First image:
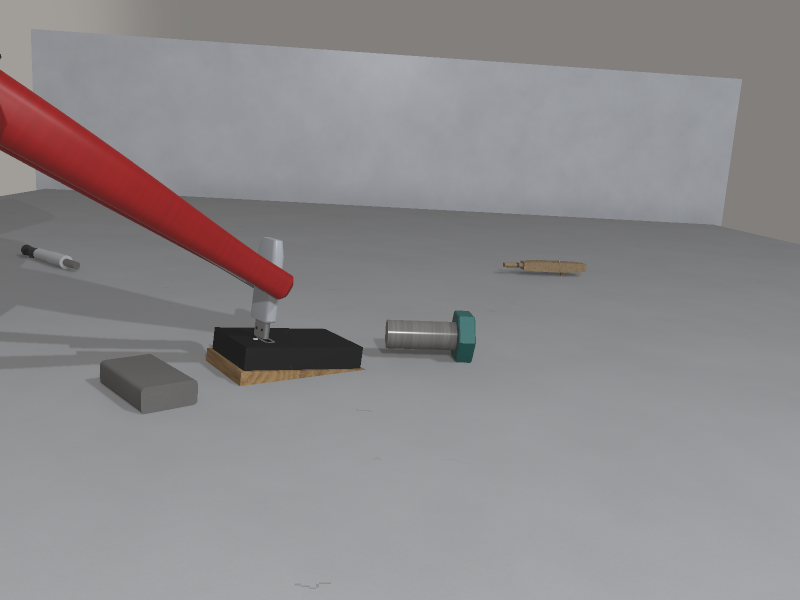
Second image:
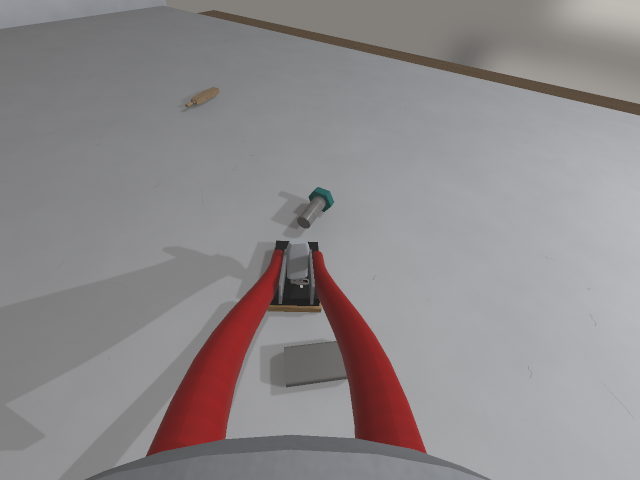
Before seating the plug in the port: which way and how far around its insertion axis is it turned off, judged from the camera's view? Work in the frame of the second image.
counterclockwise 9°
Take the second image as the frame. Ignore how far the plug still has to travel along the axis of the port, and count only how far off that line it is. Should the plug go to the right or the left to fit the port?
It should go to the right.
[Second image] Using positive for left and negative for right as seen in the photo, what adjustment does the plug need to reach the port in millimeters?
-3 mm
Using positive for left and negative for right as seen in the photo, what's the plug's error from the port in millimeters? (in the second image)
+3 mm
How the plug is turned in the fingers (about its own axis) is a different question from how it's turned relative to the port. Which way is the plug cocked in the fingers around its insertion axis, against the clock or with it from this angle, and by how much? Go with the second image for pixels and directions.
Against the clock, 9°
